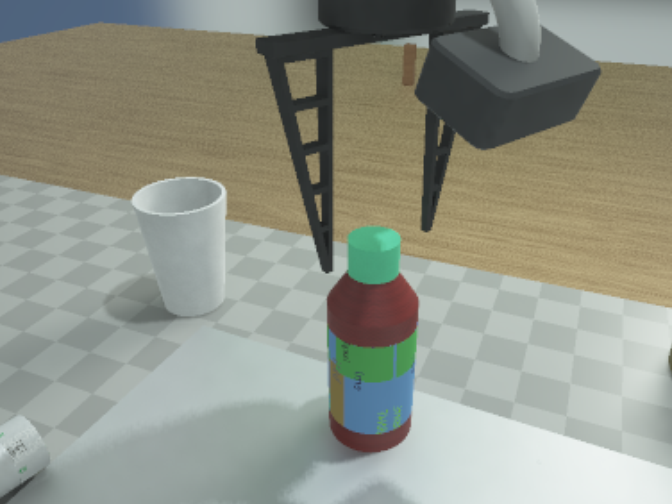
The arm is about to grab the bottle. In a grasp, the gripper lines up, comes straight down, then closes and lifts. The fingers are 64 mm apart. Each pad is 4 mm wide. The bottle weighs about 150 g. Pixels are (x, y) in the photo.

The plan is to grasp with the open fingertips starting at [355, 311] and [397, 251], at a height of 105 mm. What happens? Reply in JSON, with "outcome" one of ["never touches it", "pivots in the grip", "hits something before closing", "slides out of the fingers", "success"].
{"outcome": "success"}
